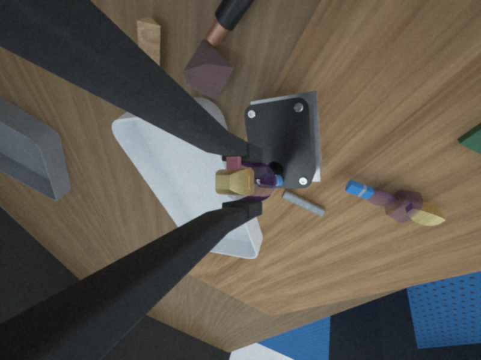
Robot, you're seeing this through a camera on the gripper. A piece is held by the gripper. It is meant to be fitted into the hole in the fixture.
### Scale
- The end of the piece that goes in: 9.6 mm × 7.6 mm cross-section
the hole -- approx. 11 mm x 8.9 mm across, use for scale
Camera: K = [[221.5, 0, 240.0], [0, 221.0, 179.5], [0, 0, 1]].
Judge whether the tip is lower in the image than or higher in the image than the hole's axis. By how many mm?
lower, 7.1 mm

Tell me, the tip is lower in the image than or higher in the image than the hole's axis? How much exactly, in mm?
lower, 7.1 mm

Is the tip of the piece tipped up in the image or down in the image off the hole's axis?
down

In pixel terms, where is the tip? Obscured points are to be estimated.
(275, 181)

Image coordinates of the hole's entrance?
(275, 169)

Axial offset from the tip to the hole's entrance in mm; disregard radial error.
2.2 mm

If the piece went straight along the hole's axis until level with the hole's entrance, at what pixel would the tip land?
(276, 180)
